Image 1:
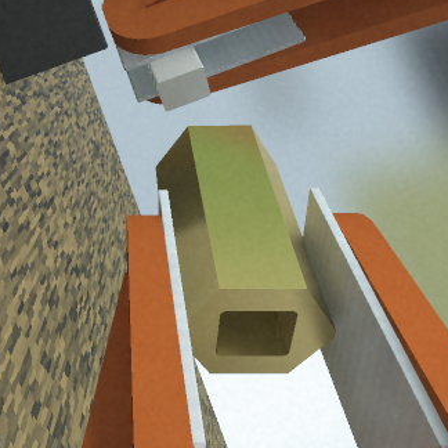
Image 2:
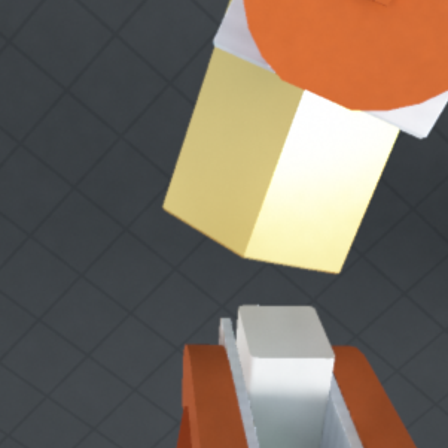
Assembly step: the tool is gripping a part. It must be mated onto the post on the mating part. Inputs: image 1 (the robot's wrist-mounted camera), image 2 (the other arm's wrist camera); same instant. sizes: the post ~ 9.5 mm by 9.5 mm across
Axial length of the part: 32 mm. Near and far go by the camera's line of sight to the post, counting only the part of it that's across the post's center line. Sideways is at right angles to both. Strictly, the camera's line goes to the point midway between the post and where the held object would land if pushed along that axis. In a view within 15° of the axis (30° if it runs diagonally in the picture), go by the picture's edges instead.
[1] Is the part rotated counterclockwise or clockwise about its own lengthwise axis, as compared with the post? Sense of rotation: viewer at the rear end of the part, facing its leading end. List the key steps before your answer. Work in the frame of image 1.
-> Across its leading end, its midline runs from [159, 165] to [272, 164]
Matched to the post, that would run from [160, 177] to [271, 152]
So it's rolled about 16° clockwise
Answer: Clockwise
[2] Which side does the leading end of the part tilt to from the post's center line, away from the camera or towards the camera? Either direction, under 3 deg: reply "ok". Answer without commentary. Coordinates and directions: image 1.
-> Away
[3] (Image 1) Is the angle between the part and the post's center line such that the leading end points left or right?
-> Right
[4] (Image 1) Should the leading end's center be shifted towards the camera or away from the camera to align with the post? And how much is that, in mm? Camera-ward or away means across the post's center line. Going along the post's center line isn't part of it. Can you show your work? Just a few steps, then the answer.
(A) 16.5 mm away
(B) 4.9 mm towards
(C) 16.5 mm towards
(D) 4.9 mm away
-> Image 1: leading end at [215, 165], post at [184, 90]
Image 2: leading end at [250, 226], post at [283, 330]
Let g be the gap along the axis, d the offset away from image 1's camera, and s the offset to the right in image 1
s ≈ -0.3 mm
In image 1 it looks 14.5 mm out along the axis: 0.8 g + 0.59 d = 14.5
In image 2 it looks -4.7 mm across the axis (right is positive): -0.94 d + 0.35 s = -4.7
Solving: g = 14.5 mm, d = 4.9 mm
Answer: B
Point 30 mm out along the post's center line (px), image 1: [247, 234]
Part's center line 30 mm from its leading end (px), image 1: [252, 320]
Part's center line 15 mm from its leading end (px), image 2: [297, 97]
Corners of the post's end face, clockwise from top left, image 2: [237, 305], [313, 306], [336, 358], [250, 357]
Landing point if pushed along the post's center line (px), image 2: [242, 330]
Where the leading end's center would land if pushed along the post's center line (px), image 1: [188, 104]
